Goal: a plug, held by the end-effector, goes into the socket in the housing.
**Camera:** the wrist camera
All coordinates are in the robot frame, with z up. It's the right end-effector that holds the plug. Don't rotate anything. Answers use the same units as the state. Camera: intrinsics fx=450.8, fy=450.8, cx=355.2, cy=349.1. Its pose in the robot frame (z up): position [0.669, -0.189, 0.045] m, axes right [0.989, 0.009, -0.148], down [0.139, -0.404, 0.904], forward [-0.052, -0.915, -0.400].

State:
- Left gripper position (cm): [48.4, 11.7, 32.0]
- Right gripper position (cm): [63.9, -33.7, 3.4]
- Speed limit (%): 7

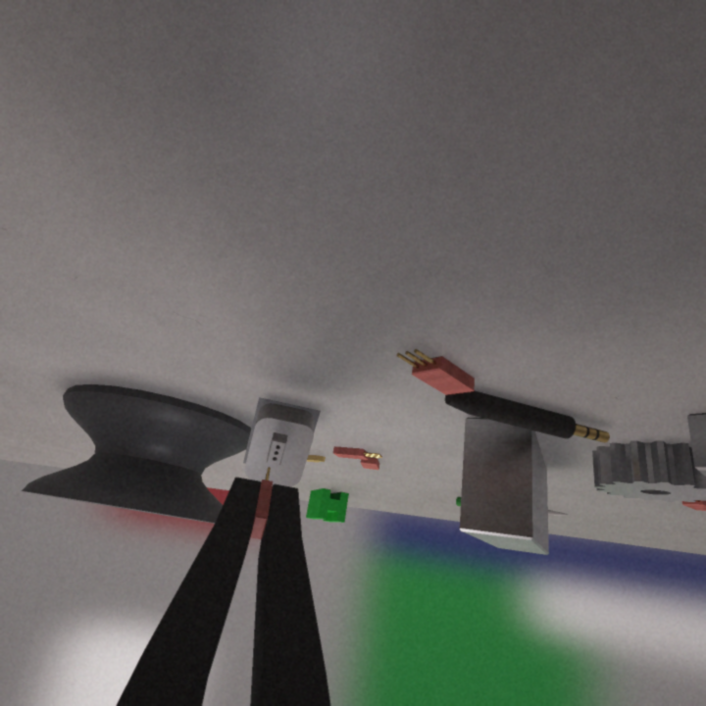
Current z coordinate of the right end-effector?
3.4
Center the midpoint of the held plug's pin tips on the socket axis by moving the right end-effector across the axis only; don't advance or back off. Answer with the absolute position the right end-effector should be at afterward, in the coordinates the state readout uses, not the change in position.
[64.1, -33.5, 3.2]
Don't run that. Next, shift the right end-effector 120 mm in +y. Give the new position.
[63.9, -21.7, 3.4]
